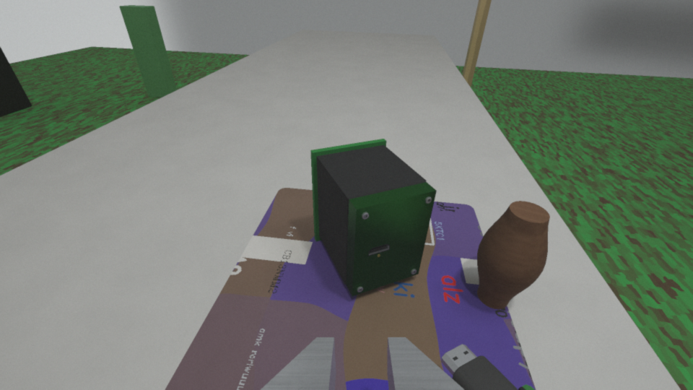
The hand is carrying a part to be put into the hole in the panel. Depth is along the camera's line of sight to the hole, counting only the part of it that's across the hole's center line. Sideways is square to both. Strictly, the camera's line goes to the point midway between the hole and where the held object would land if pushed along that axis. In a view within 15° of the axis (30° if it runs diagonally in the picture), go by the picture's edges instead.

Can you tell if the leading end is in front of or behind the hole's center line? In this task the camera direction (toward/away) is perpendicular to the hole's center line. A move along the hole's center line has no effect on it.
In front
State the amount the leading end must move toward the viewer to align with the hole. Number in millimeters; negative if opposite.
-5
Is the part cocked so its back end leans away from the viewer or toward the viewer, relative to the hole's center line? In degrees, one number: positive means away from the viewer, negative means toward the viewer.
-7
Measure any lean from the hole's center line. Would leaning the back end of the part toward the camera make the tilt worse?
Yes
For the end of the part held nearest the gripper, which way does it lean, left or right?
right
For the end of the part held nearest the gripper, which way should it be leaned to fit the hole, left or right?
left
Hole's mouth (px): (379, 249)
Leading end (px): (453, 351)
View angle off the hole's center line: 52°
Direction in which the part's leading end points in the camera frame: [-0.43, -0.37, 0.82]
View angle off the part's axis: 65°
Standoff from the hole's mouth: 75 mm
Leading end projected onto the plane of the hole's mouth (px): (376, 244)
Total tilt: 10°
